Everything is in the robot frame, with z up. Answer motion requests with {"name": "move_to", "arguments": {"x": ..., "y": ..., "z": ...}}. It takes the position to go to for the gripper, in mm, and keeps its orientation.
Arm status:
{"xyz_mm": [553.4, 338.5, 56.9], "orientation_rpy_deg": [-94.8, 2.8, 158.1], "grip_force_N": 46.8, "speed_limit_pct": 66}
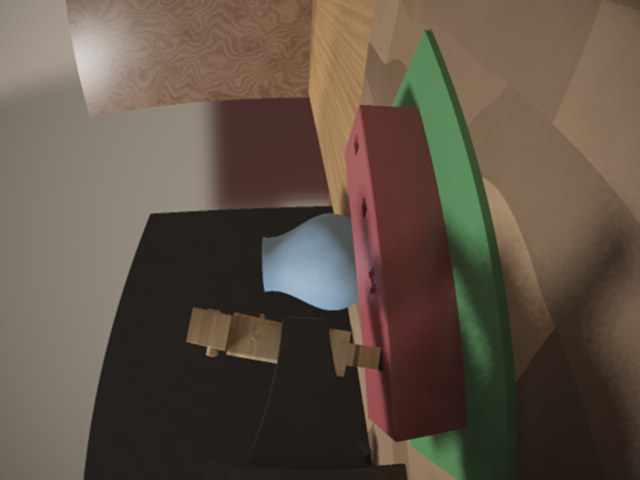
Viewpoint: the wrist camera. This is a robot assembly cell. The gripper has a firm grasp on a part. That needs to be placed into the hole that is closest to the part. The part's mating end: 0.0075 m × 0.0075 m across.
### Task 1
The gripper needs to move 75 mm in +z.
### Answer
{"name": "move_to", "arguments": {"x": 553.4, "y": 338.5, "z": 131.9}}
